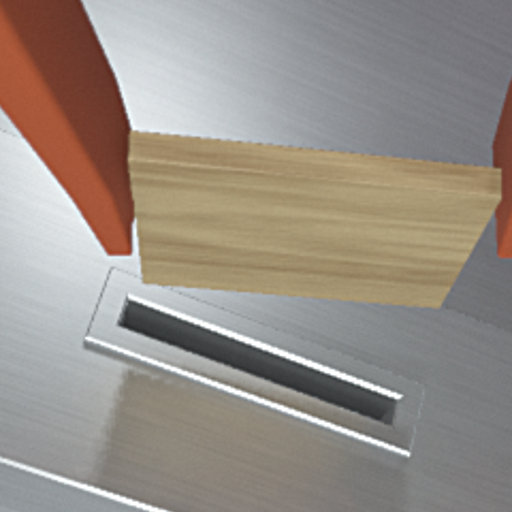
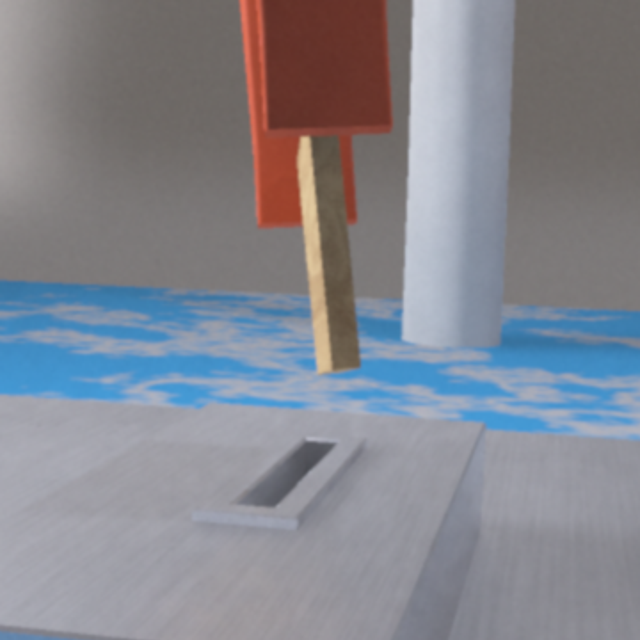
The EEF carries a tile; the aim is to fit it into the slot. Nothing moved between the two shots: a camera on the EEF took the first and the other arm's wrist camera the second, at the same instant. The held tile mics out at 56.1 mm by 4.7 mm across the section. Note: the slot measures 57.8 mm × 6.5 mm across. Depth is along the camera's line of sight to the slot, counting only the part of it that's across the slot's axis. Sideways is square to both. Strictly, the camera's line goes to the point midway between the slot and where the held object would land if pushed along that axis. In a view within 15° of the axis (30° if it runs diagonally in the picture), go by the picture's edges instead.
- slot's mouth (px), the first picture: [264, 362]
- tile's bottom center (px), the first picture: [294, 285]
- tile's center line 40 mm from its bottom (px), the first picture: [317, 177]
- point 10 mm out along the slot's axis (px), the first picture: [275, 339]
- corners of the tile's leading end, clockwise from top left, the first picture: [143, 260], [439, 285], [439, 308], [142, 284]
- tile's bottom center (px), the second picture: [337, 371]
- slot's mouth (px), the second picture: [292, 468]
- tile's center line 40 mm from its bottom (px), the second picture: [316, 154]
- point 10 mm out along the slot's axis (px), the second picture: [294, 414]
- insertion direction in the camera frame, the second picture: [-0.04, 1.00, 0.08]
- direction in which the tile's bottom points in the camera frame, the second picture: [0.10, 0.99, -0.08]
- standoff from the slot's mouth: 18.2 mm
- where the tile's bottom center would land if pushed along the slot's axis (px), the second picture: [333, 471]
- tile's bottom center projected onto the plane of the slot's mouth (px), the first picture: [272, 330]
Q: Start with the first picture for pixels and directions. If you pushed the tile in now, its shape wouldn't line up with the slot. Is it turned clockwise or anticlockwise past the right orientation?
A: It's turned anticlockwise past it.
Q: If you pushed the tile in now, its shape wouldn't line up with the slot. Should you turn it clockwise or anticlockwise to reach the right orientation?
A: Turn it clockwise.
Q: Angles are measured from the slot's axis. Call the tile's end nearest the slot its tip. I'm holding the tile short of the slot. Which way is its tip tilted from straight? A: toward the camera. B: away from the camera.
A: B
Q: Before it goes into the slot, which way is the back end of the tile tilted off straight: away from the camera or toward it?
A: The back end is tilted 10° toward the camera.
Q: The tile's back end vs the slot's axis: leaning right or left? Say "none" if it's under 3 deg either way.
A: left
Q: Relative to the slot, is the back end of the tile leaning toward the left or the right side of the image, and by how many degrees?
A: Toward the left side, 6 degrees
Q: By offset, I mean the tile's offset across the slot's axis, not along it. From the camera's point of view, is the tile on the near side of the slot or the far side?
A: The far side.
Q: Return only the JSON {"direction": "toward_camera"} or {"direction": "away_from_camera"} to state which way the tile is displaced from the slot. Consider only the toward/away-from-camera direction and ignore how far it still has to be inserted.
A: {"direction": "away_from_camera"}
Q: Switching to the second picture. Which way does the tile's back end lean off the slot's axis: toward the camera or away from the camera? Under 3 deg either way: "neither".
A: away
